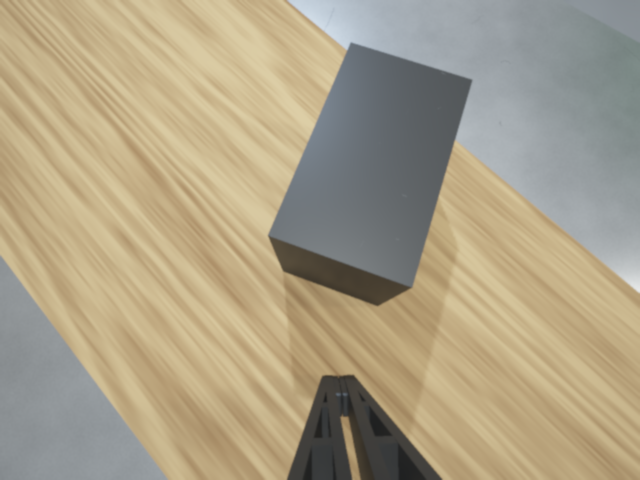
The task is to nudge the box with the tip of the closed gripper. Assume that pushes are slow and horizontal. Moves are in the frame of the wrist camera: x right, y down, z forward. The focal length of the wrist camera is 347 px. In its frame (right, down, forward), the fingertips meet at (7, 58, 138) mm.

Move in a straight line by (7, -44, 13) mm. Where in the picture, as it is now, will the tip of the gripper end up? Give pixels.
(352, 271)

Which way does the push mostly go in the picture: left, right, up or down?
up

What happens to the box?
It slides along with almost no turn.
